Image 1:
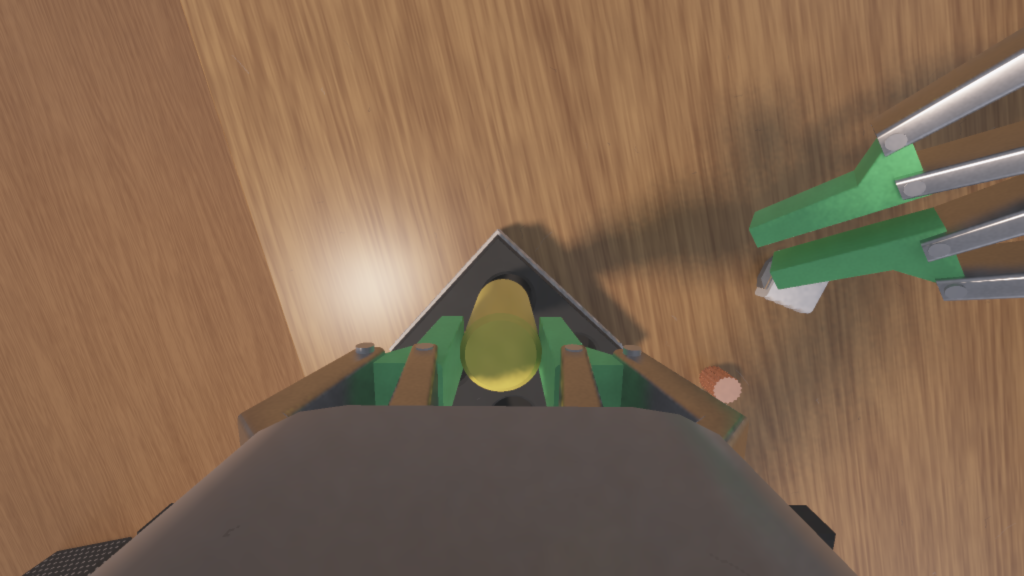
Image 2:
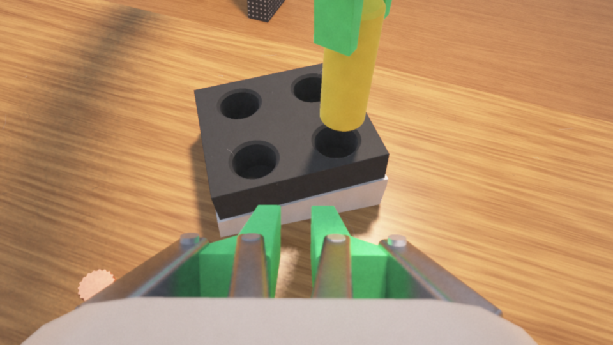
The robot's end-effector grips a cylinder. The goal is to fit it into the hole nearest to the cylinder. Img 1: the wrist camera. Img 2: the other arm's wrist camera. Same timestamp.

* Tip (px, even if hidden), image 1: (503, 304)
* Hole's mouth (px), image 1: (508, 298)
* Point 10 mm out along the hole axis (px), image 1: (508, 303)
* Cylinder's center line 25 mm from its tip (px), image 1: (502, 316)
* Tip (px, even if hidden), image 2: (342, 117)
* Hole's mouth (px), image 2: (336, 139)
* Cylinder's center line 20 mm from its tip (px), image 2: (345, 92)
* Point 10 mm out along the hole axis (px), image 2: (336, 128)
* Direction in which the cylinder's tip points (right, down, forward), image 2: [-0.02, 0.61, 0.79]
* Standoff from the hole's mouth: 18.3 mm
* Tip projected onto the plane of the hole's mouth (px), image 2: (341, 137)
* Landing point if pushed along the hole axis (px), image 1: (502, 295)
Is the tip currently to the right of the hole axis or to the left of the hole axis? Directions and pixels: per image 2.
Right
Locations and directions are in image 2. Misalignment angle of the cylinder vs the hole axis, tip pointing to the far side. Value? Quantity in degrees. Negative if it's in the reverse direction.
0
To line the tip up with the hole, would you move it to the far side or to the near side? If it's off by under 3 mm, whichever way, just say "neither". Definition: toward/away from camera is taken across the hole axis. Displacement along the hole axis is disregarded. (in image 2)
neither
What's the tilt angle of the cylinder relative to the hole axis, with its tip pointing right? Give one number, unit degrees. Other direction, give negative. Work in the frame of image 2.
-3
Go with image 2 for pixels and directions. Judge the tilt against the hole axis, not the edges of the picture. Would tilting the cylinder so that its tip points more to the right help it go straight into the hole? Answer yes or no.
yes
